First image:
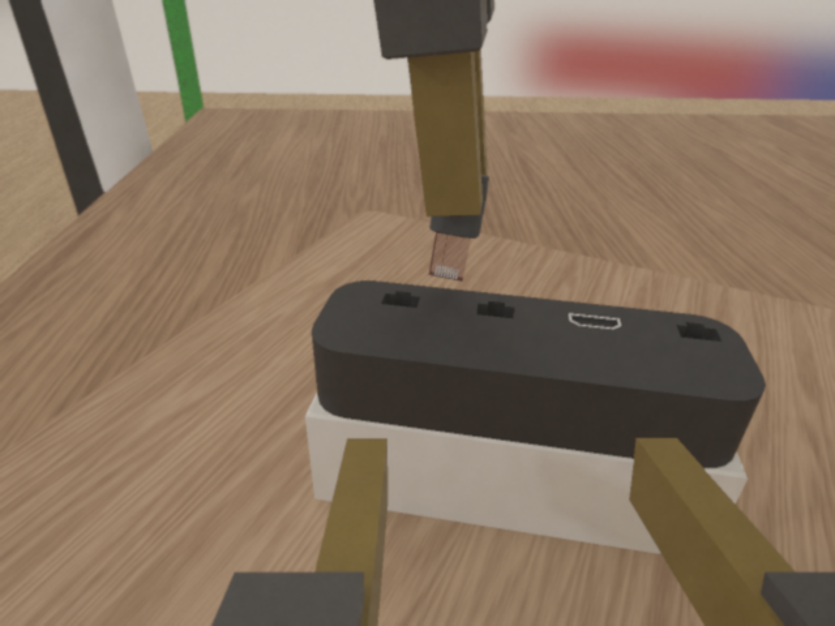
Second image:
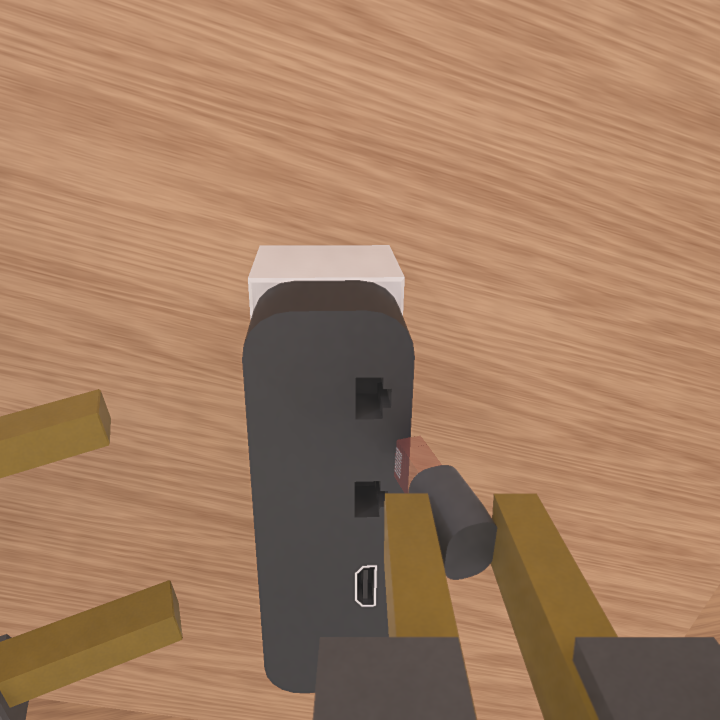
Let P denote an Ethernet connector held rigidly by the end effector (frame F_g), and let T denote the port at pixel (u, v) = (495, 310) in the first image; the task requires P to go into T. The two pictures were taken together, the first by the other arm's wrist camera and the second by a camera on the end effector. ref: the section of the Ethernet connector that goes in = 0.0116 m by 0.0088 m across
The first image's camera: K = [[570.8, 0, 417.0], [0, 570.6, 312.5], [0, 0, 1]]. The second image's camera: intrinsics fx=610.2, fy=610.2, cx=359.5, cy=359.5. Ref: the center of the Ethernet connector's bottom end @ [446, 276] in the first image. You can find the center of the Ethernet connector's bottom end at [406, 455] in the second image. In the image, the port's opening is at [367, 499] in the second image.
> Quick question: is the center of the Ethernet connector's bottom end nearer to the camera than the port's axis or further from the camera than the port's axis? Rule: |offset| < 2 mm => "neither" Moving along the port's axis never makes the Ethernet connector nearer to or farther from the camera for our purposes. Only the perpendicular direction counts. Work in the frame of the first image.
Further

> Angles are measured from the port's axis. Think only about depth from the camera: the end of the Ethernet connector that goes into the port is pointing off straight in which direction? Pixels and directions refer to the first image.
Toward the camera

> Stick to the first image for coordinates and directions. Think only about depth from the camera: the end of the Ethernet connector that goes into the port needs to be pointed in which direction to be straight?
Away from the camera

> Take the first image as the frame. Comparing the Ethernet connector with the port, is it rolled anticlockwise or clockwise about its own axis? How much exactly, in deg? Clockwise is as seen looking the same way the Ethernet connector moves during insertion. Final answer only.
0°

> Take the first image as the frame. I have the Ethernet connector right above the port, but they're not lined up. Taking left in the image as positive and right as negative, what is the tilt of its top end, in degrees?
-6°

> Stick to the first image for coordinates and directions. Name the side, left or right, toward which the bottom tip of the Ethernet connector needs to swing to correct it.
right
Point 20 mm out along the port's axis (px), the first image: [501, 256]
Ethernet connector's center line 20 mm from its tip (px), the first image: [456, 218]
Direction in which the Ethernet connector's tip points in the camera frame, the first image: [-0.15, 0.94, 0.31]
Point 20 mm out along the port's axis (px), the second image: [373, 548]
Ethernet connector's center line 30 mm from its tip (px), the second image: [461, 536]
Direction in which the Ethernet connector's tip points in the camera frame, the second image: [-0.33, -0.46, 0.82]
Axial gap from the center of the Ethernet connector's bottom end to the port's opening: 5.6 mm
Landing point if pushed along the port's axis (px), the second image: [403, 444]
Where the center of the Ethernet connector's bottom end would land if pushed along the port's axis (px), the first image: [445, 290]
